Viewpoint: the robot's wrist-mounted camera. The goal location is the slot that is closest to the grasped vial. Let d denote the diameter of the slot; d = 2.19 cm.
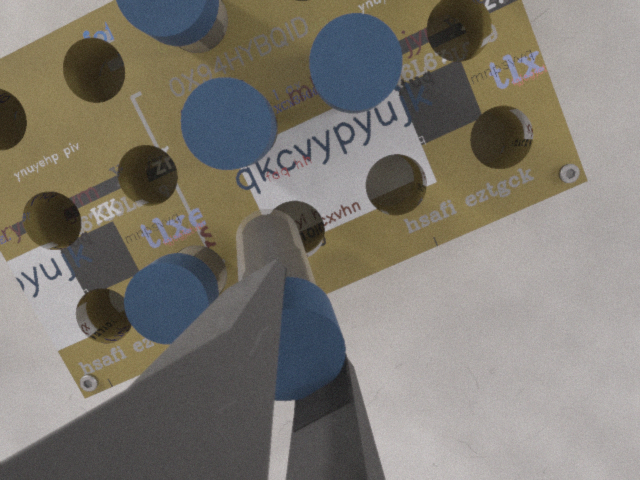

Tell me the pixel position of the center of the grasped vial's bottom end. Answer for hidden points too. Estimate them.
(267, 236)
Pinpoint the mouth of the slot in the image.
(294, 230)
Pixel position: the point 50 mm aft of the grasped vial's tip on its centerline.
(282, 316)
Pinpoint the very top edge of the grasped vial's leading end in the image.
(267, 210)
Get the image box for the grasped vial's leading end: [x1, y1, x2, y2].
[239, 210, 295, 261]
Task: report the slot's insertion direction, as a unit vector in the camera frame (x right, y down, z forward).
[0.02, -0.18, 0.98]
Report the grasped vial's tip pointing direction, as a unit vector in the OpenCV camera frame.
[-0.17, -0.41, 0.89]
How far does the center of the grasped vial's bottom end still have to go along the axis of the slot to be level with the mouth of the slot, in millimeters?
Unclear when looking along the axis: roughly 0 to 15 mm. A look from the side would help.
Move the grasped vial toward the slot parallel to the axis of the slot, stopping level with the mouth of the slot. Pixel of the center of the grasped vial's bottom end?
(271, 231)
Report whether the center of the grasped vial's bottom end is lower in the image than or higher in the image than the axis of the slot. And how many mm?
0 mm
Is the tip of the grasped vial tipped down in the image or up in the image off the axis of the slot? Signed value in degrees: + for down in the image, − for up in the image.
-14
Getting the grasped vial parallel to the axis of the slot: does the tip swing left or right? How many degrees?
Right, 11°
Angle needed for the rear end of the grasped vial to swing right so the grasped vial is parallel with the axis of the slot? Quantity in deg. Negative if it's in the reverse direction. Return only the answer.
-11
